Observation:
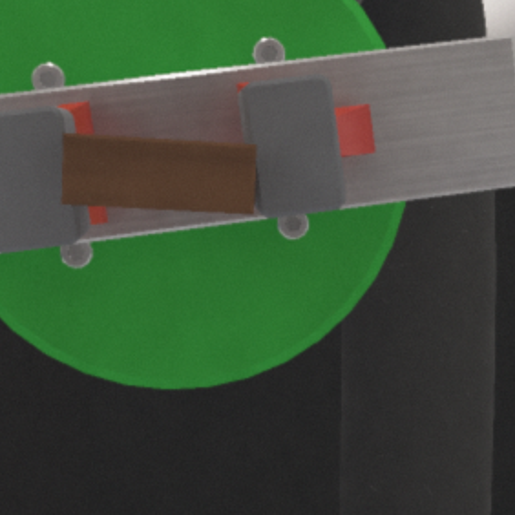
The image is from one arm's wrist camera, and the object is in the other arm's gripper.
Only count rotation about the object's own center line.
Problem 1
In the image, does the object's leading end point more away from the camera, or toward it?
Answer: toward
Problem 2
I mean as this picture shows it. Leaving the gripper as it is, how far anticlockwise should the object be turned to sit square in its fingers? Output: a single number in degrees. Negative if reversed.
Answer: +10
